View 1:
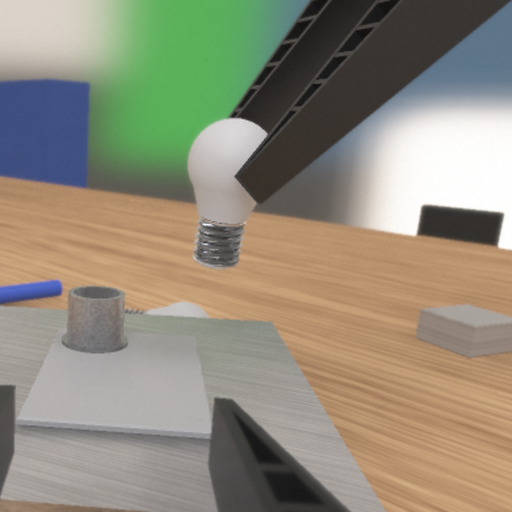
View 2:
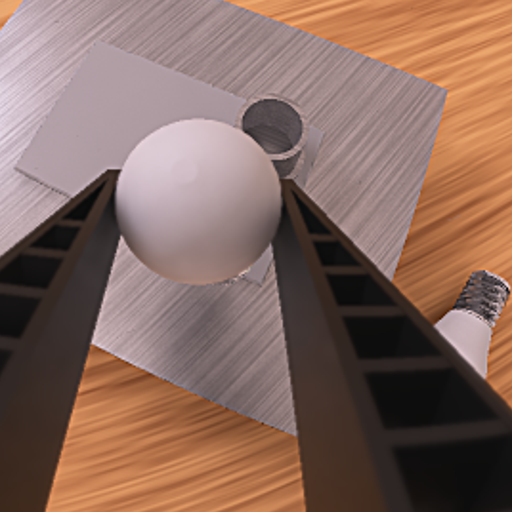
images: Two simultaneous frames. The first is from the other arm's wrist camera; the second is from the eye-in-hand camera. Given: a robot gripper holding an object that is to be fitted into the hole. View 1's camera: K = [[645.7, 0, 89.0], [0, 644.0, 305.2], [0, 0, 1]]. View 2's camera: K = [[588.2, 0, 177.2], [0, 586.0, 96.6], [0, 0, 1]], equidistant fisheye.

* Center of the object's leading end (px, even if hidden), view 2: (221, 251)
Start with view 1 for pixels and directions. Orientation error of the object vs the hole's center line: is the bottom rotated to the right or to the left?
Left
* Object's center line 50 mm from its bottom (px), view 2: (184, 171)
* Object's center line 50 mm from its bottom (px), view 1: (239, 119)
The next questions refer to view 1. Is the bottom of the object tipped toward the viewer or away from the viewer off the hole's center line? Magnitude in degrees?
Away, 9°
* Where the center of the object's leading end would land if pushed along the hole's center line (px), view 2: (218, 264)
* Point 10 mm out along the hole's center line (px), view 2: (277, 109)
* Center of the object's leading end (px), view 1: (215, 261)
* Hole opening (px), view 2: (272, 125)
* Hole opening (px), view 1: (96, 292)
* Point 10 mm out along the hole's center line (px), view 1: (97, 266)
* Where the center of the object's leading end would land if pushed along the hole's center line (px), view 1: (211, 297)
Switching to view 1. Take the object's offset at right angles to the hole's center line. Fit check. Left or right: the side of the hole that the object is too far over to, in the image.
Right
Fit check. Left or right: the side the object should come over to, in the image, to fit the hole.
Left
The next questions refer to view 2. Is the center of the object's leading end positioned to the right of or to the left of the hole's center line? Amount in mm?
Left, 3.8 mm
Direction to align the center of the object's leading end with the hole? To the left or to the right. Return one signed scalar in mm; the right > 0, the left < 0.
3.8
